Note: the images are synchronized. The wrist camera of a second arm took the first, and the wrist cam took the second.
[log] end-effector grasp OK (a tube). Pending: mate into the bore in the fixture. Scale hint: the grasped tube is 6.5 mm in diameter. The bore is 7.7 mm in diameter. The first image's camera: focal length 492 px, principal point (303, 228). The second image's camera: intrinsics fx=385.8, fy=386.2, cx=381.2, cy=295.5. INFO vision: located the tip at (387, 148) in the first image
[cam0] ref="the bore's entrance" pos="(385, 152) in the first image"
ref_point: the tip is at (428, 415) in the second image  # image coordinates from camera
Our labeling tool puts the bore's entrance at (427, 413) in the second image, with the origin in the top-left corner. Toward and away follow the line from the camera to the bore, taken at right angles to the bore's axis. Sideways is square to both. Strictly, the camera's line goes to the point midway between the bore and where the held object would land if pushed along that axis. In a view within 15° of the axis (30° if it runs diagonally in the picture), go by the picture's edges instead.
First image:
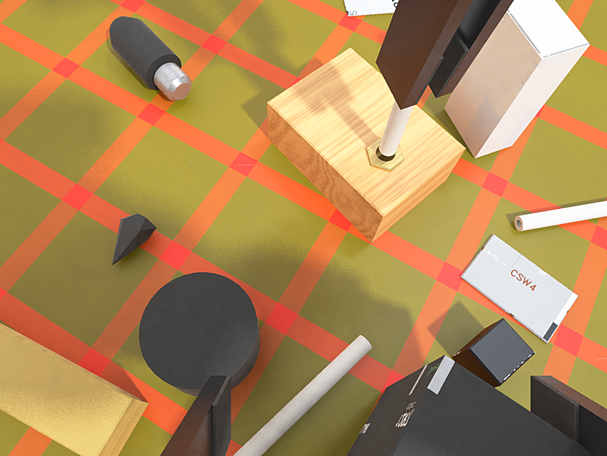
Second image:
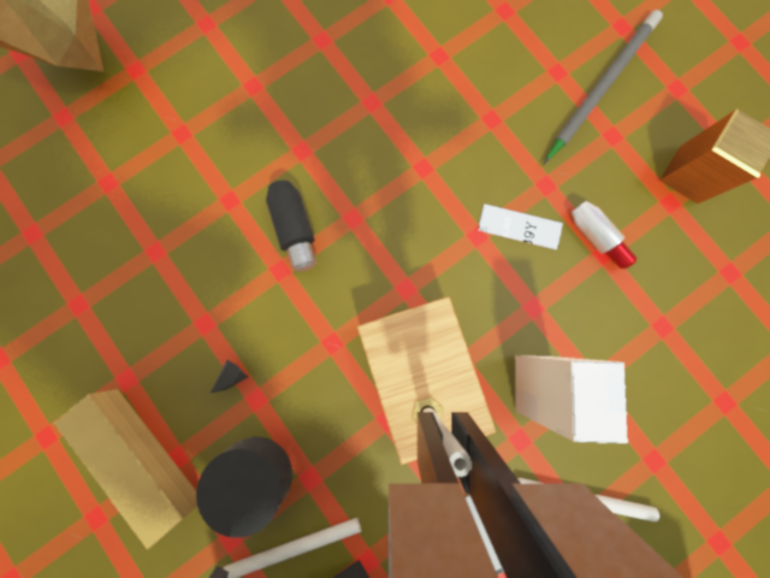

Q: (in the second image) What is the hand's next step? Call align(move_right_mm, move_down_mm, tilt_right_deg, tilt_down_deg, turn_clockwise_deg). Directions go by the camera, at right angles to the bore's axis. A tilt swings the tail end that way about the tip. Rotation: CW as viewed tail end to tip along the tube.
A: align(0.0, -0.2, 0, 0, 0)
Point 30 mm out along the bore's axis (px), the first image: (403, 103)
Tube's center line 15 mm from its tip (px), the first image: (396, 125)
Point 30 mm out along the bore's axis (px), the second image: (437, 428)
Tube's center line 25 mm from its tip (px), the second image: (436, 427)
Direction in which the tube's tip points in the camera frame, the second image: [0.00, 0.12, 0.99]
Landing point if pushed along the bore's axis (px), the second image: (427, 414)
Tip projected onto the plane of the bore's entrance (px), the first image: (385, 153)
